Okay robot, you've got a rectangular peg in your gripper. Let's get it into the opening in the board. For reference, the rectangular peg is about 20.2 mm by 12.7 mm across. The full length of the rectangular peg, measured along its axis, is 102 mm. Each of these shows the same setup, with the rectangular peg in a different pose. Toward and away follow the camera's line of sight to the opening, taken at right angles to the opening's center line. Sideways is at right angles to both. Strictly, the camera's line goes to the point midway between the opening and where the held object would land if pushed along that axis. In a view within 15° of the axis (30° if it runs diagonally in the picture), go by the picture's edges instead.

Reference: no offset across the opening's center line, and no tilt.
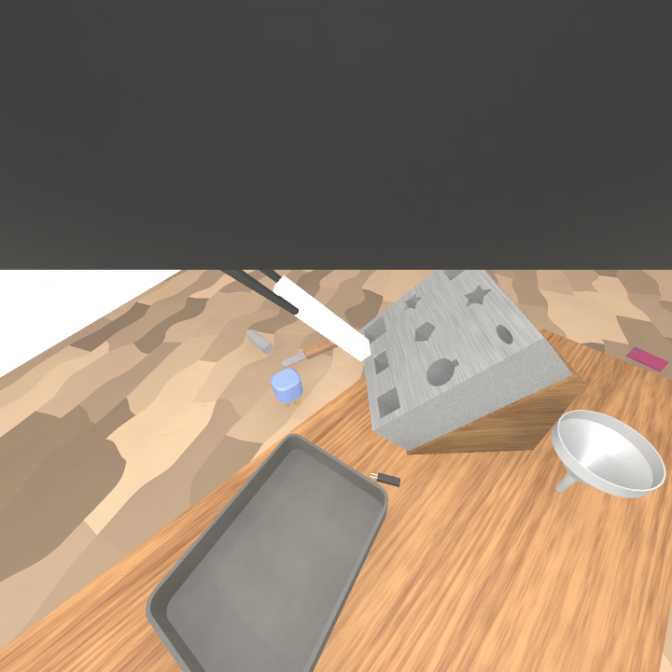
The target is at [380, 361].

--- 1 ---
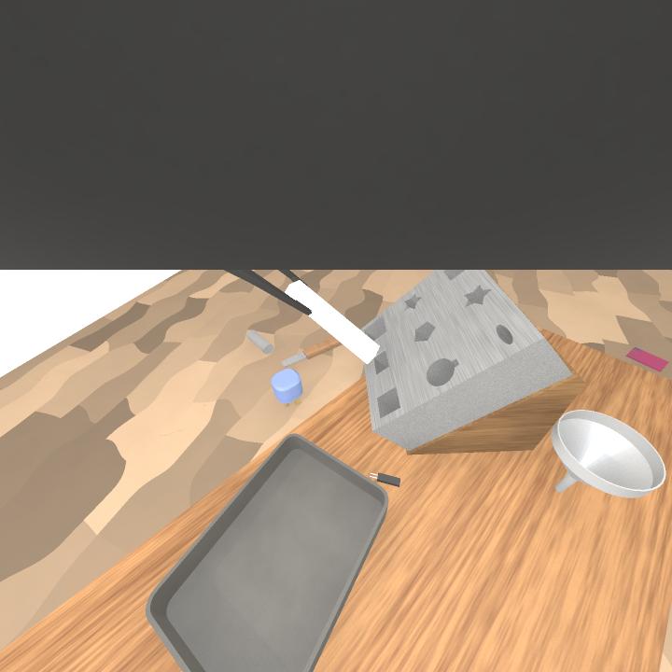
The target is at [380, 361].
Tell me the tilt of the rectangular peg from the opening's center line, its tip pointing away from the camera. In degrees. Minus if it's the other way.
-28

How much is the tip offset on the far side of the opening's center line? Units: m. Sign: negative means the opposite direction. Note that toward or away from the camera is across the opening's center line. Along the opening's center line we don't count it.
-0.0058

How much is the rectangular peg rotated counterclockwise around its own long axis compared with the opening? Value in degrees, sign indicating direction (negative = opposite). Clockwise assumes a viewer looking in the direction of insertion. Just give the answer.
0

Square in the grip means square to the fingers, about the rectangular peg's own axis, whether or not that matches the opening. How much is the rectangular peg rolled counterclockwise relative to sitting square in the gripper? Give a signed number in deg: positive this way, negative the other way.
6
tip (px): [374, 355]

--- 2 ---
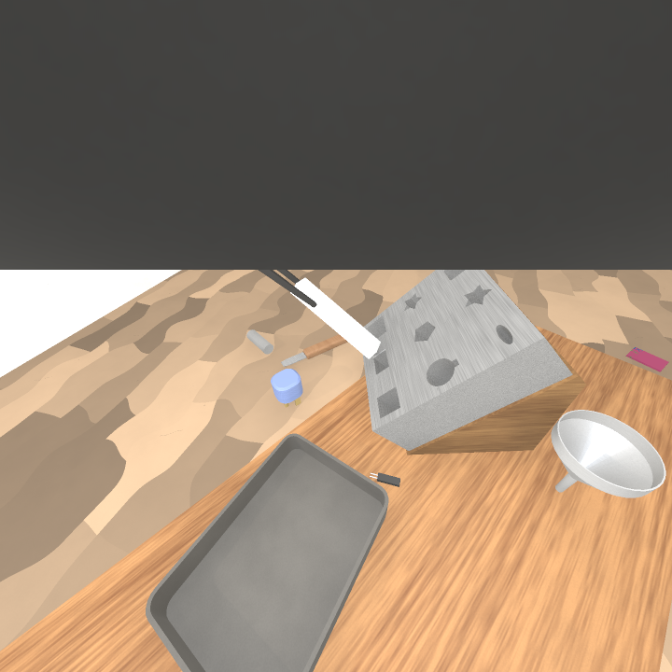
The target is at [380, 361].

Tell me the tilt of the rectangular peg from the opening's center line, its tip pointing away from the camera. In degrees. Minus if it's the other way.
-24

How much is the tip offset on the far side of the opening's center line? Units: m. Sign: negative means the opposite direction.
0.0106

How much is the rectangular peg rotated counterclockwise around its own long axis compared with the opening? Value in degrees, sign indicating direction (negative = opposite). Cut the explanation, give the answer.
-3

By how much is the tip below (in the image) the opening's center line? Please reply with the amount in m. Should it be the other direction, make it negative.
-0.0058

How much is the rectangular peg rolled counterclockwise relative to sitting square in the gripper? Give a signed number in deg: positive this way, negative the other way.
-16
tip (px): [375, 350]

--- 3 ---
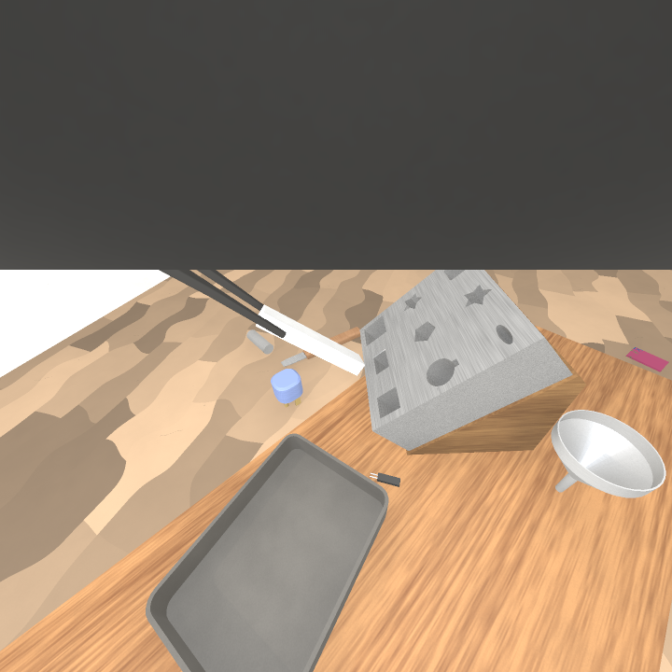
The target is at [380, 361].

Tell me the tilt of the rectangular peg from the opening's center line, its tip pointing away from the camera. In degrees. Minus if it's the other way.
-4

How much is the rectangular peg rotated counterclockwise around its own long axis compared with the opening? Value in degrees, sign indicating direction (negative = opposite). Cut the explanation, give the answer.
18

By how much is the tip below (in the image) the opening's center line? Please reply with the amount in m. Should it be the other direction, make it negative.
0.0147

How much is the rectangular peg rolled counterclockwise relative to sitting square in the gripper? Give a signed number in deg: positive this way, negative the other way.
2
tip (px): [358, 365]

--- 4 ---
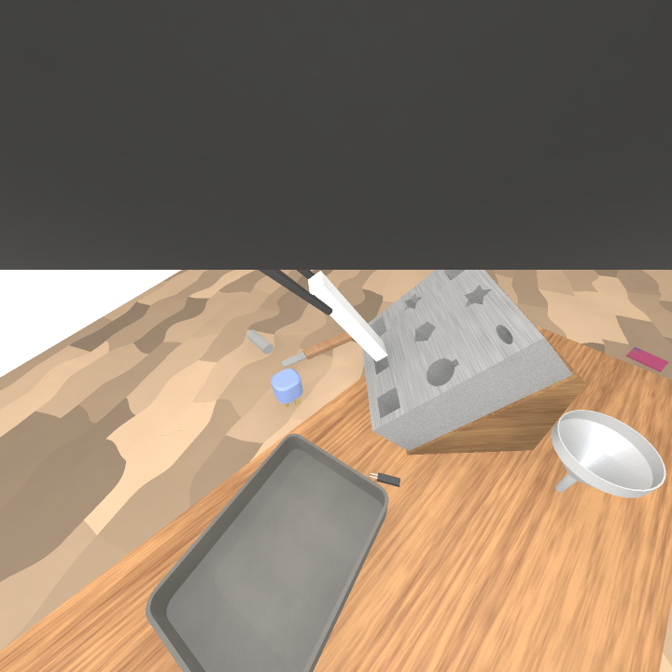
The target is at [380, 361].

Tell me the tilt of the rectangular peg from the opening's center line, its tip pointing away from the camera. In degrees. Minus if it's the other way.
12

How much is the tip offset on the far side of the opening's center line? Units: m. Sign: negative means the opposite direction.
-0.0005

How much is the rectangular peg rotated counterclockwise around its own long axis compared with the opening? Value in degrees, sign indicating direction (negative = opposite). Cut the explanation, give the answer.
3

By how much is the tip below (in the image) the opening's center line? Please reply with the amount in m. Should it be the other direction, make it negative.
-0.0079

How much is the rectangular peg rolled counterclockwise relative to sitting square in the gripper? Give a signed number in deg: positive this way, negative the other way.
5
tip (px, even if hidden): [379, 351]

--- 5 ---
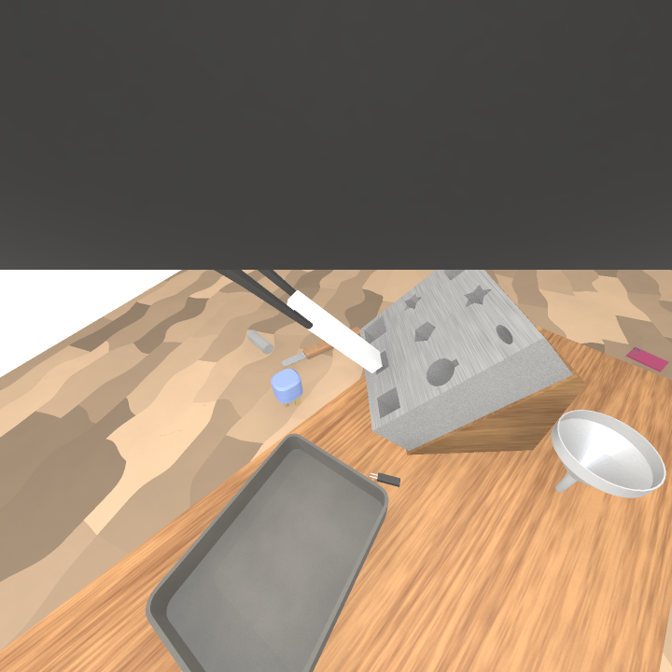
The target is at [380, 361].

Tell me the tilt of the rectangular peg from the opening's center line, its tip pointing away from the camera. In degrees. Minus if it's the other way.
0

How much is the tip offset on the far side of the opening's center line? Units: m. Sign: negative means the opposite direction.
-0.0052

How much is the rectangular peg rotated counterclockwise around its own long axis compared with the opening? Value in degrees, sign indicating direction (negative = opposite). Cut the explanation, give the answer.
0

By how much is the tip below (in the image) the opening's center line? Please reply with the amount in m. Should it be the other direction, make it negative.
0.0029

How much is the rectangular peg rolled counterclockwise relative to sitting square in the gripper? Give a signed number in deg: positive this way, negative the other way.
0
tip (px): [376, 362]

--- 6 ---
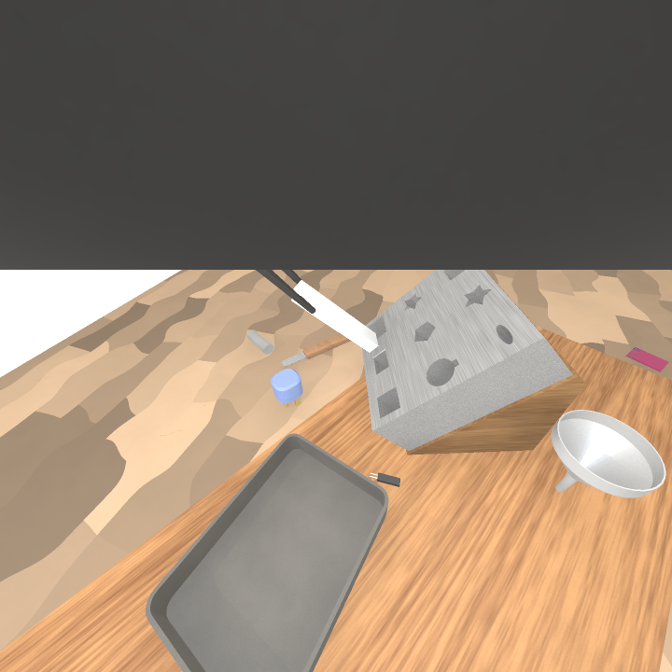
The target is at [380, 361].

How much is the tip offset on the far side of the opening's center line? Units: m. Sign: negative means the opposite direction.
0.0295

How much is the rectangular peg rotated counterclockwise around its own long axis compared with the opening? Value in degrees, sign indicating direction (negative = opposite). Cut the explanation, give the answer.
0

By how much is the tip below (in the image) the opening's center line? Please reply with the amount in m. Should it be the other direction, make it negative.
-0.0108

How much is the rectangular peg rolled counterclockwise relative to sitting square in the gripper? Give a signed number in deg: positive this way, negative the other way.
0
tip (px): [373, 343]

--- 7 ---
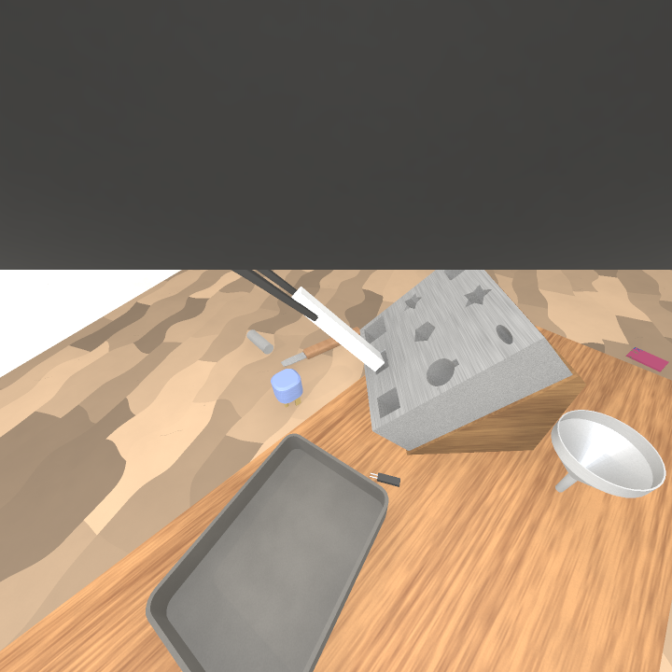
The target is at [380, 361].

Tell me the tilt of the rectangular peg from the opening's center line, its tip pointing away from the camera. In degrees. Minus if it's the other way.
-6

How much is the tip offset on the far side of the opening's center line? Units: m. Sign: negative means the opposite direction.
-0.0032

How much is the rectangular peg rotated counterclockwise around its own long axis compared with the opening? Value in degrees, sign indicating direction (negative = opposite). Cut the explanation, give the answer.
14

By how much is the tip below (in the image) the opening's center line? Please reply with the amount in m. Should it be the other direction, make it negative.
0.0017

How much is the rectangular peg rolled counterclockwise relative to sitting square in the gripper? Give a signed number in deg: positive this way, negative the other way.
0
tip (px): [377, 362]
